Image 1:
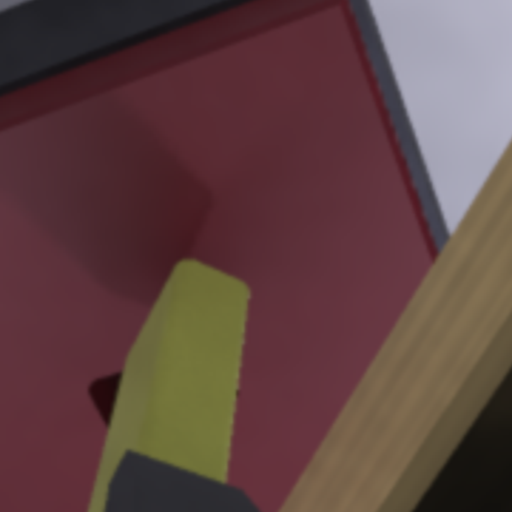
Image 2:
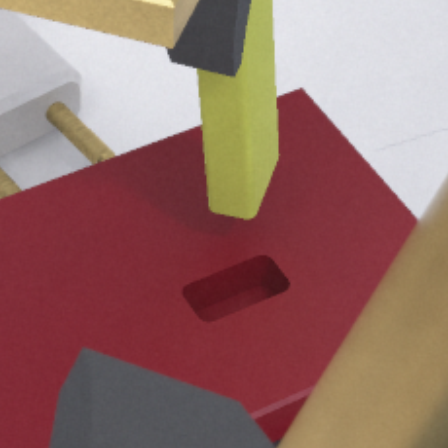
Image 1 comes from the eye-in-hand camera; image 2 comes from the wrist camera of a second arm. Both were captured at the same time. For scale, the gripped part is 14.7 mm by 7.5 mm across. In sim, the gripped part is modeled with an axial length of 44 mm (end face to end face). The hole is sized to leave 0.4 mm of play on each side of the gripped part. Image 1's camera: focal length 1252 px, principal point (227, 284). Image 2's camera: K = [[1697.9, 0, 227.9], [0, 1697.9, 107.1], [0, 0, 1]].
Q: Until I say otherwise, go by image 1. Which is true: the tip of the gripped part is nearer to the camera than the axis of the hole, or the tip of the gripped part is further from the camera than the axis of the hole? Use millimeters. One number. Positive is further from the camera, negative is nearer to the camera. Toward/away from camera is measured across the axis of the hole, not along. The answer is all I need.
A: -14
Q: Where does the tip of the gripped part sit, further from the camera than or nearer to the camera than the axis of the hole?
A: Nearer
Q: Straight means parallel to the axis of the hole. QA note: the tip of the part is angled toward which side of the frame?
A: Right
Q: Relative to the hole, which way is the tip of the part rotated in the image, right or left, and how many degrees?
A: Right, 4 degrees
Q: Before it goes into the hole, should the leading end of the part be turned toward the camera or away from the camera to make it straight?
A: away
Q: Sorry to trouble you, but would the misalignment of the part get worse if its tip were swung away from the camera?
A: No
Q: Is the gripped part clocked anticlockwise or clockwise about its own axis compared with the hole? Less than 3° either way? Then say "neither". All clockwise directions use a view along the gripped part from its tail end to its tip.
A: Anticlockwise
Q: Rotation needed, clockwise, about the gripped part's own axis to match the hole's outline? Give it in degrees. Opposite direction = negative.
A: 43
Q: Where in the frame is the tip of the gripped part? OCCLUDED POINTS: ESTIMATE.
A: (187, 322)
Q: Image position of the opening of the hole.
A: (163, 391)
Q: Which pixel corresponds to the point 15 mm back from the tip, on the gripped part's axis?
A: (168, 420)
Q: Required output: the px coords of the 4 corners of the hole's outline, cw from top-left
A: (82, 383), (215, 340), (243, 399), (114, 440)
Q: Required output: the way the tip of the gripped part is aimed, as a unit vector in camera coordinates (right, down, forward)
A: [0.08, -0.54, 0.84]
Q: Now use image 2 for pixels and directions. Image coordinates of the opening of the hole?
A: (236, 287)
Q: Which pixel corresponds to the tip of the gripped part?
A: (244, 184)
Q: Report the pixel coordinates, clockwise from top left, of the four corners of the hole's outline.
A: (177, 288), (266, 251), (294, 287), (203, 325)
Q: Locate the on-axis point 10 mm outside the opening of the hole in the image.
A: (237, 242)
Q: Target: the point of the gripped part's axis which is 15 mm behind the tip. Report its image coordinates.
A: (240, 115)
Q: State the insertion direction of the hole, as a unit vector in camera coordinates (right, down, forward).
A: [-0.02, 0.74, 0.68]
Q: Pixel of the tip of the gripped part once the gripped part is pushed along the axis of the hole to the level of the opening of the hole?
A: (243, 219)
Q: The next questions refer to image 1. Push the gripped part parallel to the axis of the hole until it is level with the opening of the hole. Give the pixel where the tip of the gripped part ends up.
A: (190, 281)
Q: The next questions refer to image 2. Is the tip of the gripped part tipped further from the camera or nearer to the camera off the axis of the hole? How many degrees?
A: Further, 3°
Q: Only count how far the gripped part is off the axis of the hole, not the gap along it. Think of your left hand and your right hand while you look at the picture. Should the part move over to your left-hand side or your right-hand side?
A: It should move over to the left-hand side.
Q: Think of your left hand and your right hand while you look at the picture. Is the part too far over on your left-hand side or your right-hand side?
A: It's too far over on the right-hand side.
